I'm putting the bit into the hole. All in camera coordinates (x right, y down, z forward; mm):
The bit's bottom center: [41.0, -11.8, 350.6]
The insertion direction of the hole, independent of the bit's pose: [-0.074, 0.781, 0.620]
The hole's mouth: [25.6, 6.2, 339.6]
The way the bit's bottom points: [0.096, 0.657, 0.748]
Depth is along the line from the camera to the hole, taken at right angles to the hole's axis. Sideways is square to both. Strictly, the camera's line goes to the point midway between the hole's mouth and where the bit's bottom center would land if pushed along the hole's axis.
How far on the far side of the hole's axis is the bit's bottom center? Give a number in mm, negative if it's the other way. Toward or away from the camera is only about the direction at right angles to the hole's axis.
22.2
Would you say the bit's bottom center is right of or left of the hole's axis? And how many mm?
right, 11.2 mm
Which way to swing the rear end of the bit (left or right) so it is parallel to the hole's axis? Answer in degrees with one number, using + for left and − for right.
-8
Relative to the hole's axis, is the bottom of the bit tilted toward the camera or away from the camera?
away
